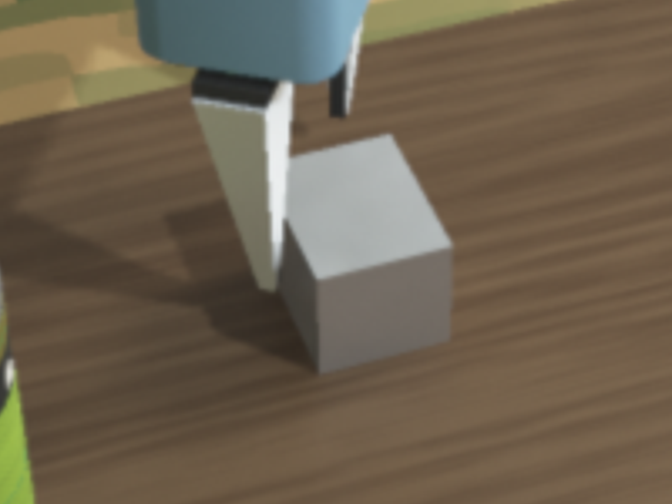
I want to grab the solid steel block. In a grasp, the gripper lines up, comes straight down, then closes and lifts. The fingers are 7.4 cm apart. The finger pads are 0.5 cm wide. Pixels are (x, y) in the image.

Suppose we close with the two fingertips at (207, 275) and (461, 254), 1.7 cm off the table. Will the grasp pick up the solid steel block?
Yes.
